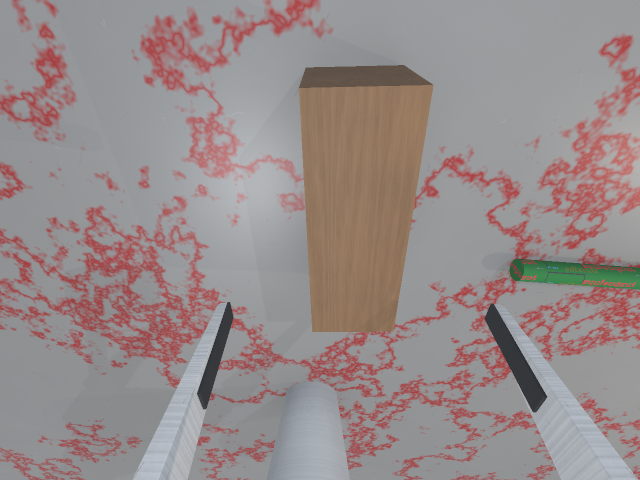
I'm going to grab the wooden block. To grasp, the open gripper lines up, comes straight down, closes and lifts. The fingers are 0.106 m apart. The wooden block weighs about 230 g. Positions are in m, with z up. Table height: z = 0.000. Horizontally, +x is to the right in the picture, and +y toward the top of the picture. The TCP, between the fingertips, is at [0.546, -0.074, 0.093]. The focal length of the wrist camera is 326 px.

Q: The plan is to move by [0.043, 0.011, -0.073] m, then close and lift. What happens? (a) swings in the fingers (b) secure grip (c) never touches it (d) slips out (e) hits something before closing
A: e

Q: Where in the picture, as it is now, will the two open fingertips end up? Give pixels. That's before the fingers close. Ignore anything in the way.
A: [332, 203] and [516, 203]

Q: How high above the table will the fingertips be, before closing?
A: 0.021 m

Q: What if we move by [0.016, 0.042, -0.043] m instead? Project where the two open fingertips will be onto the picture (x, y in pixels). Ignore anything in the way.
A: [274, 173] and [510, 173]

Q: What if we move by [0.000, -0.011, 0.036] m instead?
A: [212, 410] and [521, 412]
